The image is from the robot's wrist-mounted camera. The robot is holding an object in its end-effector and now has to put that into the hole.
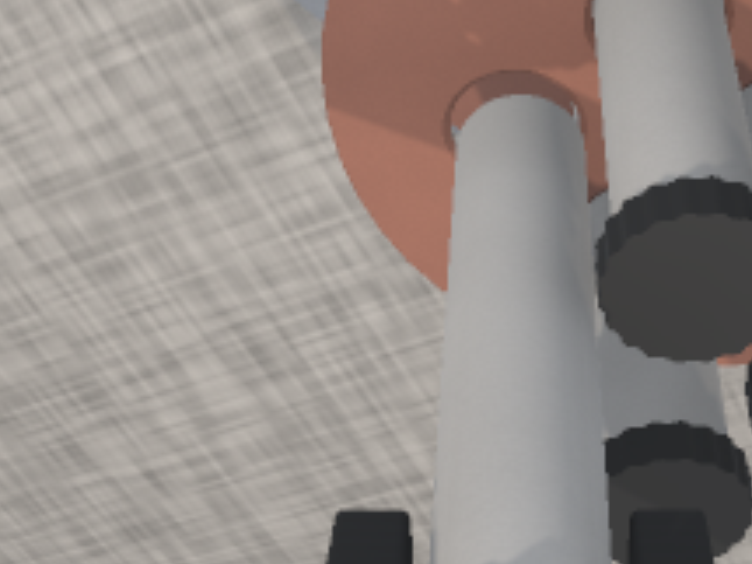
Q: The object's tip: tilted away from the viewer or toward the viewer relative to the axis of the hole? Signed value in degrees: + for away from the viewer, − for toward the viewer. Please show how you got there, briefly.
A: If it were straight, the object would be seen about 37° from end-on
It's seen about 30° from end-on
Its back end leans 37 - 30 = 7° toward the viewer, so its tip points away from the viewer
Final answer: +7

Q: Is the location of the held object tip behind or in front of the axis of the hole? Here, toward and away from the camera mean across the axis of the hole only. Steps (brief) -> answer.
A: Tip at (520, 148), hole at (514, 129)
Gap along the axis ≈ 8.2 mm
Pushed straight in, it lands at (520, 119)
Its miss has a component of 10.1 px toward the viewer
Scale that way ≈ 4.71 px/mm
Offset = 10.1 / 4.71 = 2.1 mm
Final answer: In front

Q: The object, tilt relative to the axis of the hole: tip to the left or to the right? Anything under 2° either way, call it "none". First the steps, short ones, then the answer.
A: Tip at (520, 148)
50 mm back along its center line: (520, 326)
If it were straight, that would be at (524, 358)
The difference has a component of 3.1 px to the left
At about 7.05 px/mm, that's 3.1 / 7.05 = 0.4 mm
Its back end leans asin(0.4 / 50) = 0° that way
Final answer: none

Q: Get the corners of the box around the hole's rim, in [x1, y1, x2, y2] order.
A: [450, 76, 579, 179]

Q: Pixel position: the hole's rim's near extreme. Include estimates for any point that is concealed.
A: (514, 75)

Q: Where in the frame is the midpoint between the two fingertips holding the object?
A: (520, 541)

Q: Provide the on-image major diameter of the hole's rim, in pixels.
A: 129

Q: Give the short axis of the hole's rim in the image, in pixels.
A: 103

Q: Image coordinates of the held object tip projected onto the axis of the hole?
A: (515, 158)

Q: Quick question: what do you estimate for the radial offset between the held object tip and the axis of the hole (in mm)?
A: 2.3
